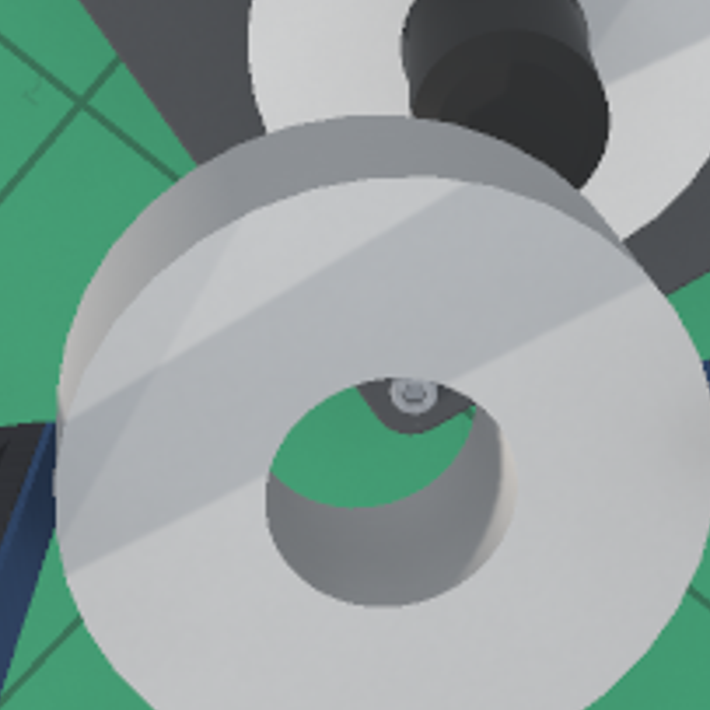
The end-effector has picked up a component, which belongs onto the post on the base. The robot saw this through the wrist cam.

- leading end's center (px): (362, 404)
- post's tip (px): (511, 132)
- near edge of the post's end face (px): (507, 60)
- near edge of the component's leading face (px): (338, 116)
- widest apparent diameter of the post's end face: 152 px
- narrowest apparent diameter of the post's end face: 142 px
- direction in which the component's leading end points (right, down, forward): [-0.10, -0.30, 0.95]
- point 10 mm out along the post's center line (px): (519, 174)
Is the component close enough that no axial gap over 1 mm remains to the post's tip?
no
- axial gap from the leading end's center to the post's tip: 15.2 mm
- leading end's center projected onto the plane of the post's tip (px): (365, 322)
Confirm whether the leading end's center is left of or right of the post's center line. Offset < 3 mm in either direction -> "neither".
left
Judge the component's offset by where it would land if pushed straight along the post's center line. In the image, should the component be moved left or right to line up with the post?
Right
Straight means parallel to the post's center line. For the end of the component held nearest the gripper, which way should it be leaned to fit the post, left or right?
left
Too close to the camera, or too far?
Too far.
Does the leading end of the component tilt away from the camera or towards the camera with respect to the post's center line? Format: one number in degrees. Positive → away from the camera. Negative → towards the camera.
0
